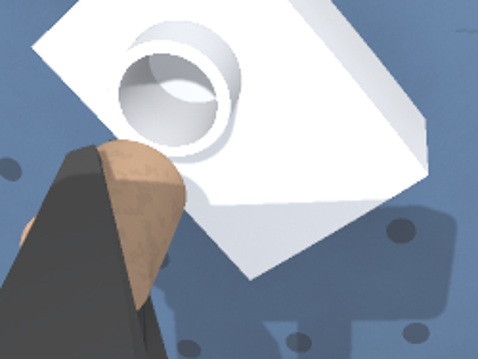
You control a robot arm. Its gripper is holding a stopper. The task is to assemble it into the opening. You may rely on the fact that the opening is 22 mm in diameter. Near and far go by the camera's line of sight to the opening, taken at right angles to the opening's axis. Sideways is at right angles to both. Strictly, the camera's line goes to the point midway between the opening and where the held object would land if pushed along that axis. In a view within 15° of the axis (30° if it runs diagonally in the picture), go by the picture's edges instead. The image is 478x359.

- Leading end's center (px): [134, 186]
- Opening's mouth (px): [167, 101]
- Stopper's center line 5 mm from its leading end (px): [124, 202]
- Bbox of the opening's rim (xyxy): [118, 53, 217, 146]
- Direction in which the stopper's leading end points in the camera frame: [0.41, -0.54, 0.73]
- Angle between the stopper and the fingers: 23°
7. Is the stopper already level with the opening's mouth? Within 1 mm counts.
No
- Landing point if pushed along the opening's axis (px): [175, 116]
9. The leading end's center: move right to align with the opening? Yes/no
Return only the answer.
No
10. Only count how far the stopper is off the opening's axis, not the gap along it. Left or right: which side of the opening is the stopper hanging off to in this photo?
right
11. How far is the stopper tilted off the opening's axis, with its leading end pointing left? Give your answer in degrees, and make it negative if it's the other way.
-1
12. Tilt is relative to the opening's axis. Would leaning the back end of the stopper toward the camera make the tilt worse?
No
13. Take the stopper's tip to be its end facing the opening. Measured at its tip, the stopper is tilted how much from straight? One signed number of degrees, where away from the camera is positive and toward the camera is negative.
-5°
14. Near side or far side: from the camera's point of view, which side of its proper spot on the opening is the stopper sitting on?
Far side
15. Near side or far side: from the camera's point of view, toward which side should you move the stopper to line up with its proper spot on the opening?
Near side
